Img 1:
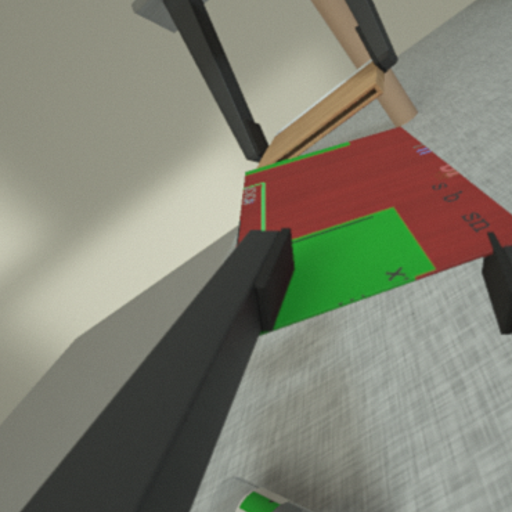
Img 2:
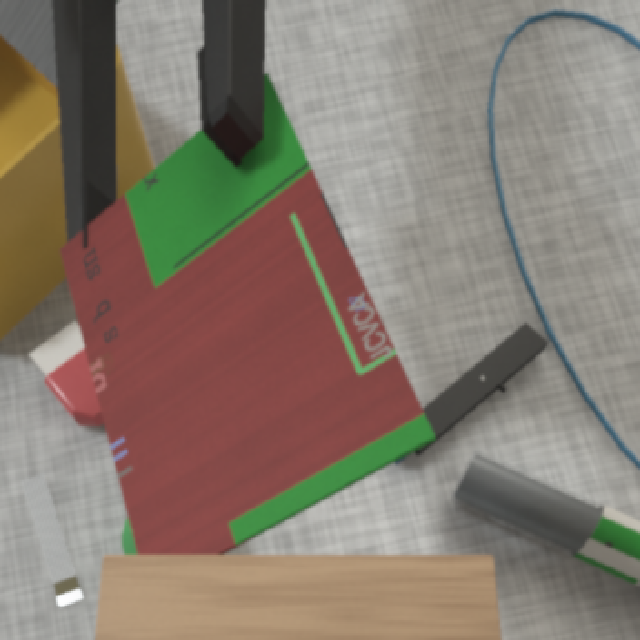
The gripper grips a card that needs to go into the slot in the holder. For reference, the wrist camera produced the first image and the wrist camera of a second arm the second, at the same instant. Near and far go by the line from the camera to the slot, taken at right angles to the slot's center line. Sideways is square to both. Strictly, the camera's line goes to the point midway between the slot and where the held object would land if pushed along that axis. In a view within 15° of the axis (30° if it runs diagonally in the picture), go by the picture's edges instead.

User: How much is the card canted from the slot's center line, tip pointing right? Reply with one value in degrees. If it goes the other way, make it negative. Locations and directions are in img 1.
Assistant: -10.6
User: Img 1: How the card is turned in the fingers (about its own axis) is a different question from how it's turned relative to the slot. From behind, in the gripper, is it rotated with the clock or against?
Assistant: against
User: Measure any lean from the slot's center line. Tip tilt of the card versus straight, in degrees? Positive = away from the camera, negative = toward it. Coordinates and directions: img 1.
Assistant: +14.1°
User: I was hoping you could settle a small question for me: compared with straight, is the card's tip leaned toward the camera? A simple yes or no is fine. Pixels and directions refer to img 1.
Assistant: No
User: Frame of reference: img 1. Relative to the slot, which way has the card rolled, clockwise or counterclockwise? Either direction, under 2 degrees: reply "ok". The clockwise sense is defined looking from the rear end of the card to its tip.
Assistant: clockwise
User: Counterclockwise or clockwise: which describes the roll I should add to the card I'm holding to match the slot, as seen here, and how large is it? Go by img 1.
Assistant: Counterclockwise, 24.9°.
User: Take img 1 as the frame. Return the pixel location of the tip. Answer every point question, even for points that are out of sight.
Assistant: x=325, y=149
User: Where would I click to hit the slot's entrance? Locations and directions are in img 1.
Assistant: x=314, y=136
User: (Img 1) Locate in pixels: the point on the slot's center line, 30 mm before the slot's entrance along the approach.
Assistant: x=298, y=176
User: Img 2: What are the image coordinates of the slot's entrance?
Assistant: x=298, y=559
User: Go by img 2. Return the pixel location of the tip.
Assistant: x=278, y=523
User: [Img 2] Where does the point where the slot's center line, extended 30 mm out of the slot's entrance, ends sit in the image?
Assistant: x=298, y=392
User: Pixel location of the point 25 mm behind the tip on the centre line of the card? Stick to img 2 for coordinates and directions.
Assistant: x=237, y=402
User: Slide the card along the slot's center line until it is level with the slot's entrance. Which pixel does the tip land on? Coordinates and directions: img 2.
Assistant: x=278, y=570
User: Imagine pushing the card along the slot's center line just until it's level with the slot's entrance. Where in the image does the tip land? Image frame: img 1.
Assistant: x=328, y=139
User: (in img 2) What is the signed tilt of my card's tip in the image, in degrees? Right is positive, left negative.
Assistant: 17.4°
